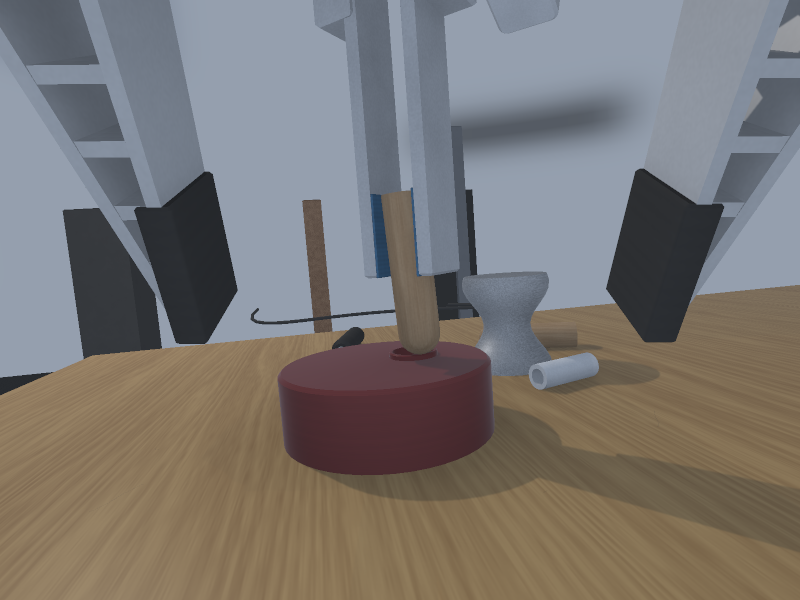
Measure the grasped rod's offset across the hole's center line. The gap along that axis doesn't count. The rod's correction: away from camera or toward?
Away from the camera.
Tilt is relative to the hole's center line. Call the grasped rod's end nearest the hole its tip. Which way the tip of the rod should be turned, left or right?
It should be turned to the left.
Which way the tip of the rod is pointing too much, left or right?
It points too much to the right.
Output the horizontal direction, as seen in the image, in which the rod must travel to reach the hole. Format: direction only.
left
